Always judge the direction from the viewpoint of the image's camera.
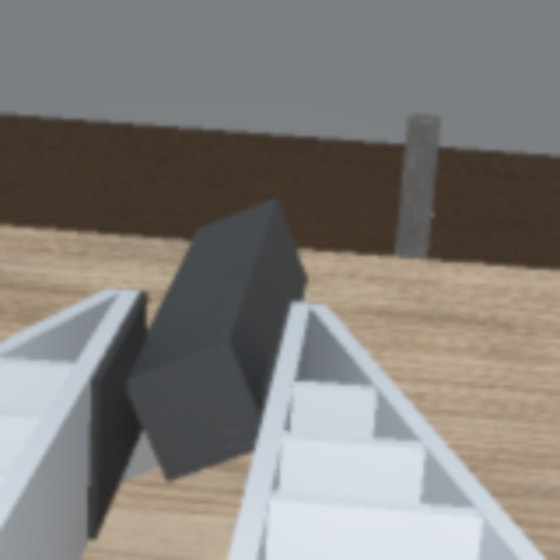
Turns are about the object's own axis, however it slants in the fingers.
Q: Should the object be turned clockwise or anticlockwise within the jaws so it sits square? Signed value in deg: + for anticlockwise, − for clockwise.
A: -25
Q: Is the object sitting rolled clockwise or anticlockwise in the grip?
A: anticlockwise
